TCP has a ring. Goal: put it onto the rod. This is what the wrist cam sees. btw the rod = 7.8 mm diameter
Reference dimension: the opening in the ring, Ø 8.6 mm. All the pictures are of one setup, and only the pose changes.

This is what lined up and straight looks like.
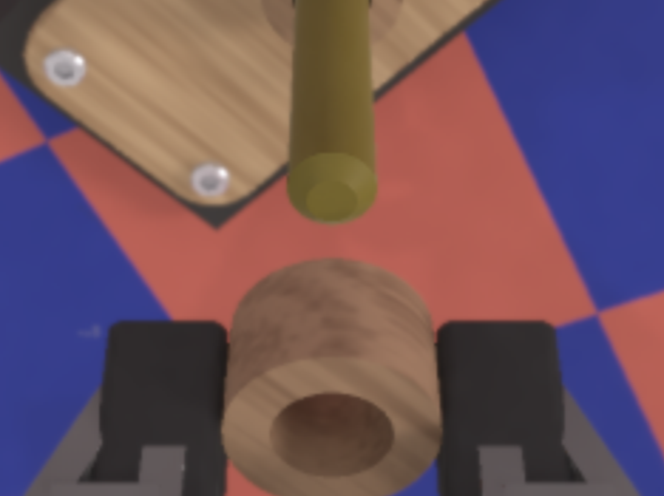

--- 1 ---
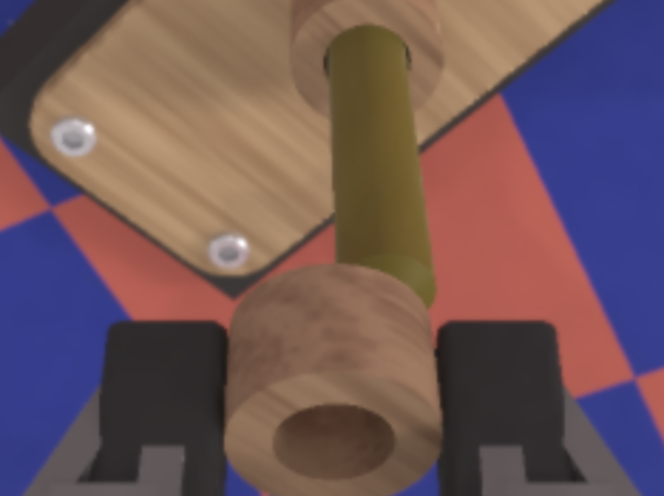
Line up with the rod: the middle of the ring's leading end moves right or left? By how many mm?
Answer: right, 4.5 mm

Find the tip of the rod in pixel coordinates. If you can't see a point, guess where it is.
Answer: [387, 306]
